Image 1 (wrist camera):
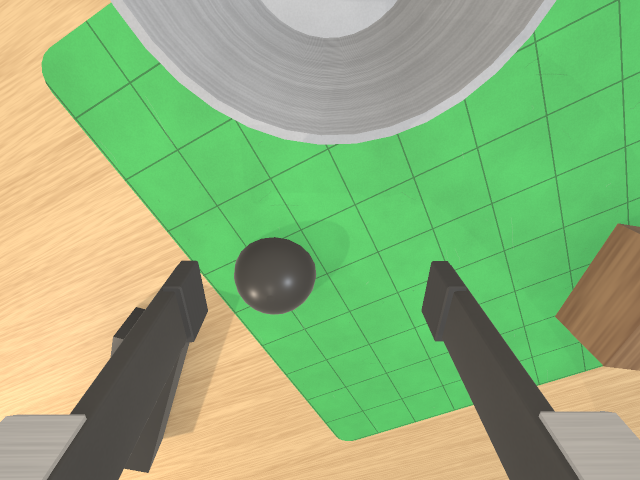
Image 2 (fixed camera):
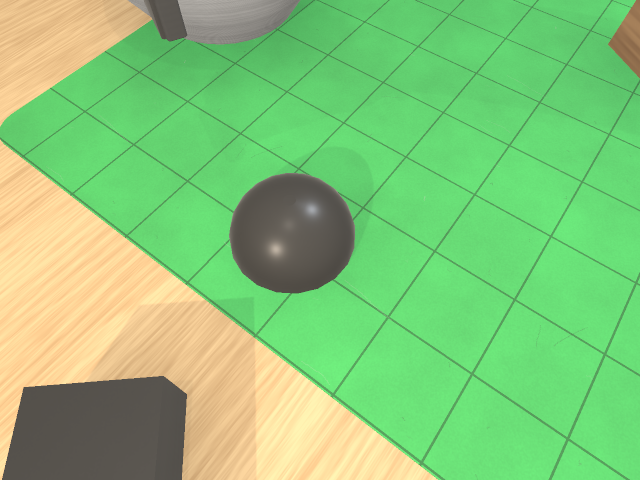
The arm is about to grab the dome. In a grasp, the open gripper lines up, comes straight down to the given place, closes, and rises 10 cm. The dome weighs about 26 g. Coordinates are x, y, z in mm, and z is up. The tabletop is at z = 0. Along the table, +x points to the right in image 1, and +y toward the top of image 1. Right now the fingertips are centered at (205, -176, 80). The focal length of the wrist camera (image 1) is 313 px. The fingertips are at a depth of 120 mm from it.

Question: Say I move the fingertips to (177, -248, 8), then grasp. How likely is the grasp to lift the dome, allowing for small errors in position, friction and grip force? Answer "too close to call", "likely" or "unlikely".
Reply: too close to call
